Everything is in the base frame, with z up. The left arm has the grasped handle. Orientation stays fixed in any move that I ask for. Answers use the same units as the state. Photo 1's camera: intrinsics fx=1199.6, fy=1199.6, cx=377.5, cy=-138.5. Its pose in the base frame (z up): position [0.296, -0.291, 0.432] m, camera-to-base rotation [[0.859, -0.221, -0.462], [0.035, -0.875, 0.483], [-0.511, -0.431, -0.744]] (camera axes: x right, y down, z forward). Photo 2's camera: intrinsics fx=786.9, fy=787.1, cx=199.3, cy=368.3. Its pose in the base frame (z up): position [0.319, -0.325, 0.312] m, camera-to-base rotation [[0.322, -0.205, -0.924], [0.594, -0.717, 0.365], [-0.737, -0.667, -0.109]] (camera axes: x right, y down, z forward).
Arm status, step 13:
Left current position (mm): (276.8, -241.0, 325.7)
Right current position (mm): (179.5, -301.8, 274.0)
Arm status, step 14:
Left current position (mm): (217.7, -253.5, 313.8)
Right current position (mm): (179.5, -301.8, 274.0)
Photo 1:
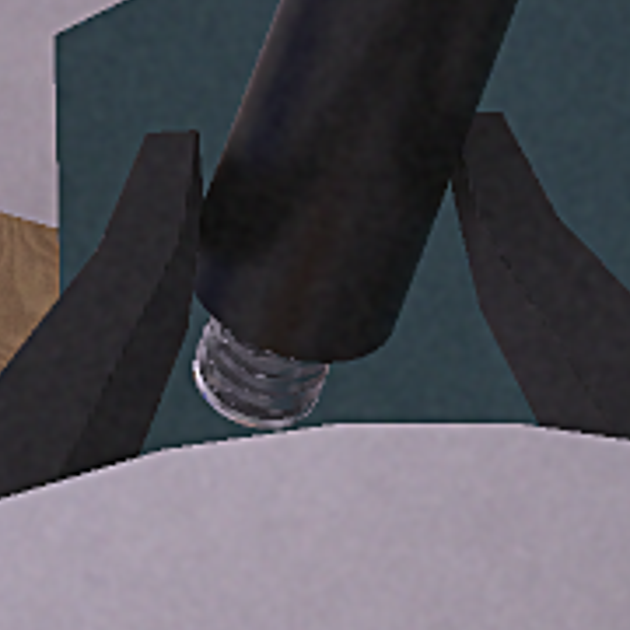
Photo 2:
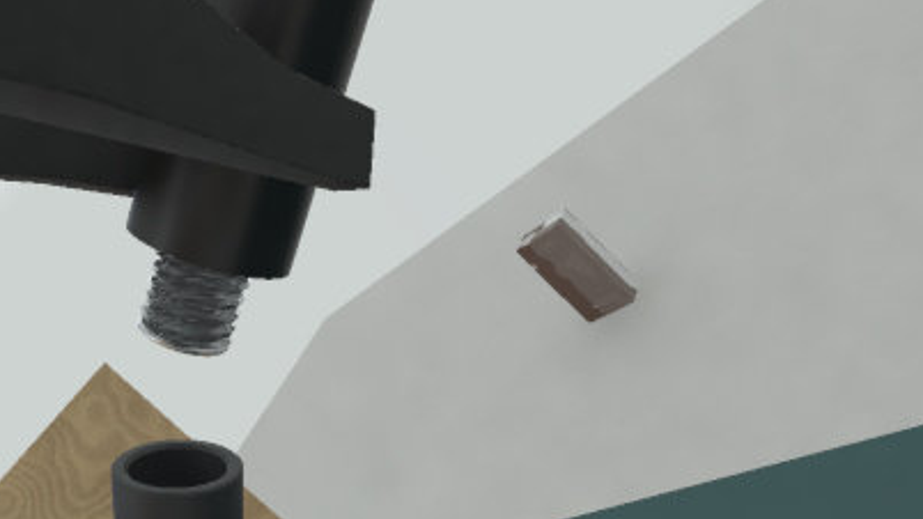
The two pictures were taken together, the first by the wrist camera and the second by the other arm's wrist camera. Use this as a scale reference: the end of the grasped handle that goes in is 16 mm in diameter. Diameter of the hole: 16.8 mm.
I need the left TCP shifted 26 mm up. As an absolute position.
(217.7, -253.5, 339.8)
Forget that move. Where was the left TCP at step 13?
(276.8, -241.0, 325.7)
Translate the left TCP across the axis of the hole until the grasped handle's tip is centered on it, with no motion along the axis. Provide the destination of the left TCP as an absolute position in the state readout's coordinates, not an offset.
(218.4, -255.1, 314.6)
